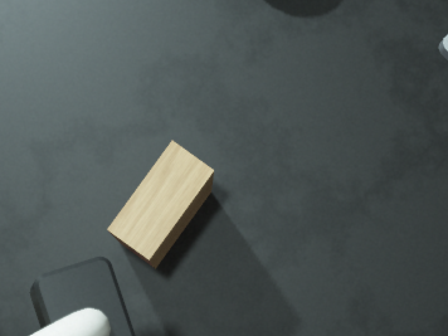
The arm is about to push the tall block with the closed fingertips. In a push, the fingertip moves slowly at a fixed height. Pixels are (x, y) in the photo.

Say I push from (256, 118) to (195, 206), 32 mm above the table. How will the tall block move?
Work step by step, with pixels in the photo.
In the photo, it goes mostly down.
The center of mass is at (163, 209).
The push's line passes right of the center of mass.
Pushing down, right of the center of mass, turns it clockwise.
Answer: It slides, and turns clockwise by about 20° (seen from above).
